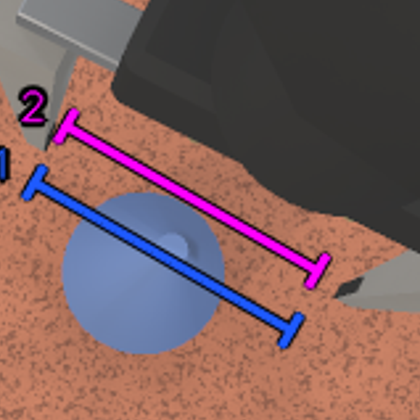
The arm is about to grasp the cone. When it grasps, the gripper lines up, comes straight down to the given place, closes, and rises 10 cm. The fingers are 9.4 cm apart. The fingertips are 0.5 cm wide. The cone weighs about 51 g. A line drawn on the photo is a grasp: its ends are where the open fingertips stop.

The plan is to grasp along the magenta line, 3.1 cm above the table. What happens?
The fingers miss it, and close on air.
